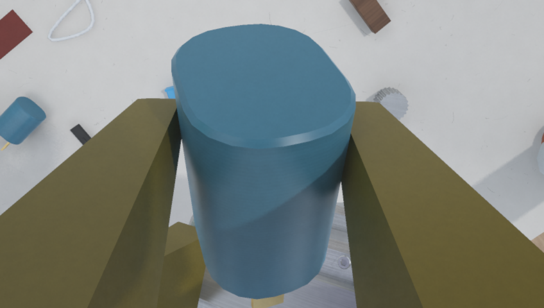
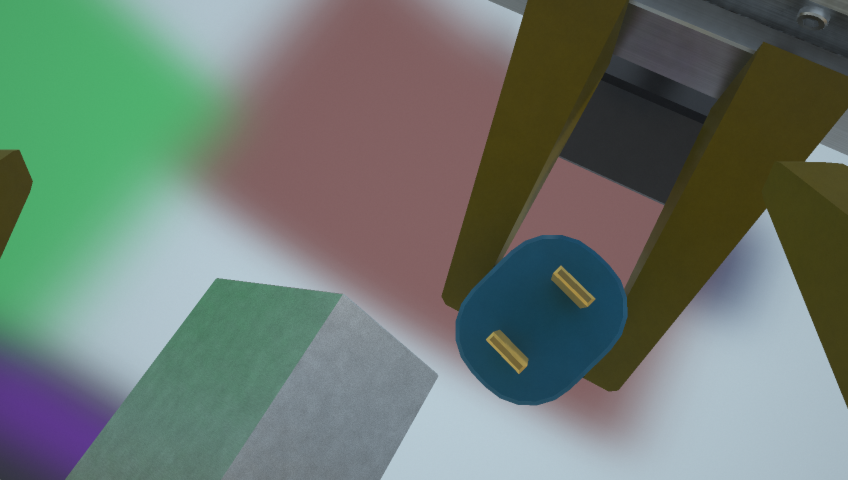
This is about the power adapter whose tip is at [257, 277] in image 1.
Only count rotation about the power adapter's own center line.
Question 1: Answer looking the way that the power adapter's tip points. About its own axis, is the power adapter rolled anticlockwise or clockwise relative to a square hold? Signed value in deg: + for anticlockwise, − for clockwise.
+18
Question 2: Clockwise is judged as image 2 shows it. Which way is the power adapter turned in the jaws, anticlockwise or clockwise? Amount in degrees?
18° clockwise
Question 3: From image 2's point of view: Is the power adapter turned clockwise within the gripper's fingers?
yes
